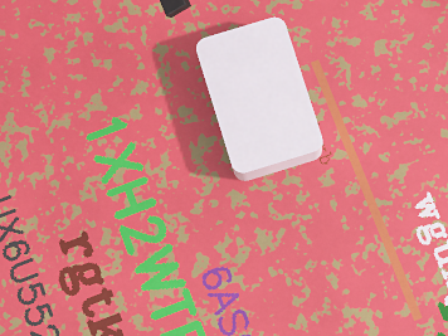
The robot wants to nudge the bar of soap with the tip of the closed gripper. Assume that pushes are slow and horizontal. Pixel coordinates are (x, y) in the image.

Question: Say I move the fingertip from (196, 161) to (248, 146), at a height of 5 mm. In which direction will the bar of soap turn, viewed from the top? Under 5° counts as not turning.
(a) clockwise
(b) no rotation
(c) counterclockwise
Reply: c
